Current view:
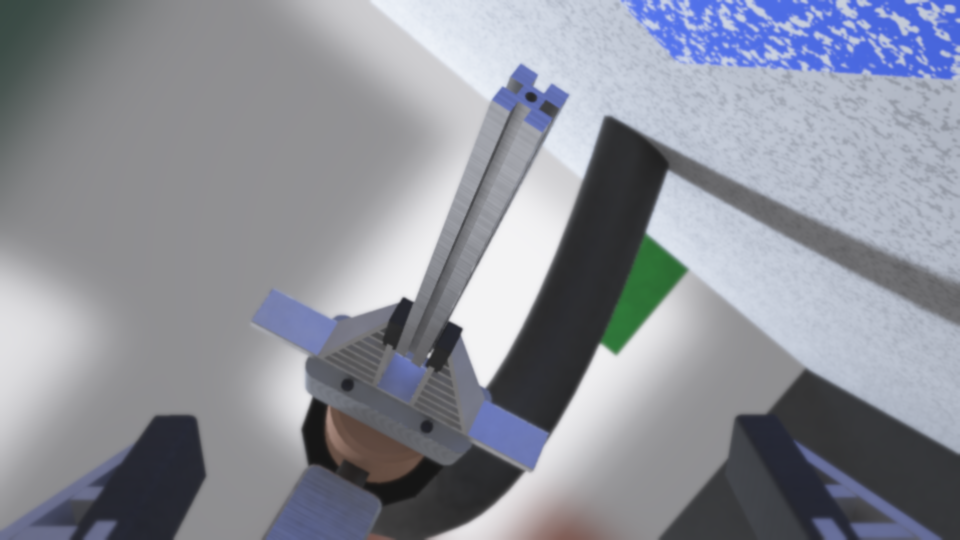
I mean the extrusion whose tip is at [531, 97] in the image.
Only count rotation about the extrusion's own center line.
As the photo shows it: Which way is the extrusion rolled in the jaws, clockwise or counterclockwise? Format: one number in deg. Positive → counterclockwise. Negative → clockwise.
-6
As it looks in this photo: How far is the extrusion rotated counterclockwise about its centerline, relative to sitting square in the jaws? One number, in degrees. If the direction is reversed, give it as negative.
-6
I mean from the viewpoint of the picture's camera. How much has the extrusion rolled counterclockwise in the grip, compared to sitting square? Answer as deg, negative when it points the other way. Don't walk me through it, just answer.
-6
